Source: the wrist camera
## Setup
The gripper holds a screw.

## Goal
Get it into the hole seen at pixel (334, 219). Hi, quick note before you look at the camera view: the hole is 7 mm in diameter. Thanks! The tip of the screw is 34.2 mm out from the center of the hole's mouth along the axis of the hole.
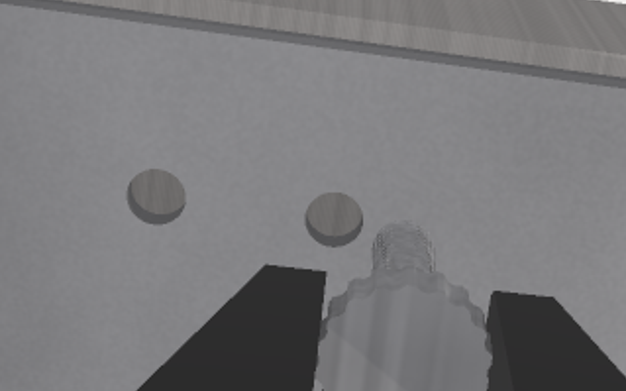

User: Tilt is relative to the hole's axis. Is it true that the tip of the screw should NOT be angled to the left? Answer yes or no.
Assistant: no
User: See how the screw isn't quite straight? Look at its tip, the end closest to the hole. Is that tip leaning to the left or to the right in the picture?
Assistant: Right
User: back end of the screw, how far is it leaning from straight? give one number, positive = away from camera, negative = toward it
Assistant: +2.0°
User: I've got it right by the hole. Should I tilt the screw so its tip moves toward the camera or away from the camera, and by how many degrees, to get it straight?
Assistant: Tip away from the camera, 2.0°
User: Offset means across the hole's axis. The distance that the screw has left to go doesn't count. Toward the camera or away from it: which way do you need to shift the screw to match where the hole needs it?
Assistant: Away
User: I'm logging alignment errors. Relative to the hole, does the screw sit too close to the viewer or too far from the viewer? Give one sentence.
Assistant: It sits too close to the viewer.
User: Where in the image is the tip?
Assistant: (403, 247)
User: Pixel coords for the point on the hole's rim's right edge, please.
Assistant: (363, 219)
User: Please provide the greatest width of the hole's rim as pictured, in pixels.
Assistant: 59 px
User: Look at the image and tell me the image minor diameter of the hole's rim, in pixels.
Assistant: 55 px
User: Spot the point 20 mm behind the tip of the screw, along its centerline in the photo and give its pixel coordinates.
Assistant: (403, 342)
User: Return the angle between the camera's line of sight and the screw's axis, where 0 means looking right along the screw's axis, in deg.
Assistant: 23.2°
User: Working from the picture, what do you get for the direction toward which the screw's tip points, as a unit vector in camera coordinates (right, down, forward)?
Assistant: [0.00, -0.39, 0.92]
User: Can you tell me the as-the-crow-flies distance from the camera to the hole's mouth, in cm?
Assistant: 17.6 cm
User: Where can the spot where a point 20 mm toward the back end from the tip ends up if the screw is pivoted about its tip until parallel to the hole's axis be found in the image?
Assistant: (409, 334)
